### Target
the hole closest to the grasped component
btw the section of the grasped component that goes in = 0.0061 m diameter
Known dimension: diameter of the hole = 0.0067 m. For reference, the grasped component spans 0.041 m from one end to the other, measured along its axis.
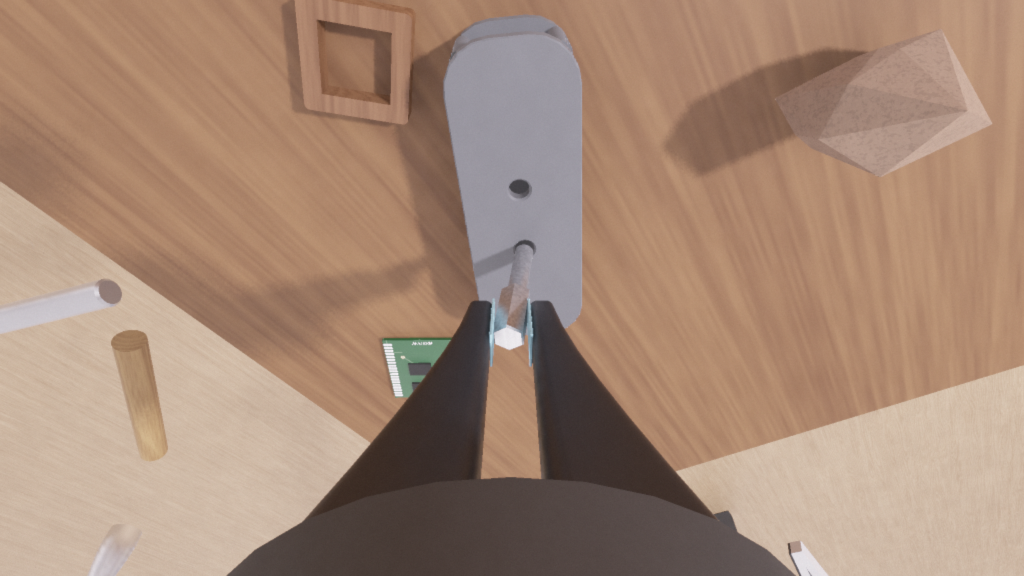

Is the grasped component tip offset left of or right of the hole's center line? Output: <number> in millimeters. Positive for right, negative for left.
-0.1

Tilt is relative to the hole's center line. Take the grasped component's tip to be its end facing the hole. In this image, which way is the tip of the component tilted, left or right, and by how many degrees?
Right, 8 degrees

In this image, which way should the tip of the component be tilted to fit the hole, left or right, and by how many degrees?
Left, 8 degrees
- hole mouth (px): (524, 249)
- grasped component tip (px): (524, 252)
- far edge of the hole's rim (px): (524, 257)
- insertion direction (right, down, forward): [-0.01, -0.64, 0.76]
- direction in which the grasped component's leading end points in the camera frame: [0.13, -0.64, 0.76]
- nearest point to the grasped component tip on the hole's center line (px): (524, 252)
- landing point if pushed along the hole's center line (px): (524, 249)
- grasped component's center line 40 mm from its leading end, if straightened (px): (528, 336)
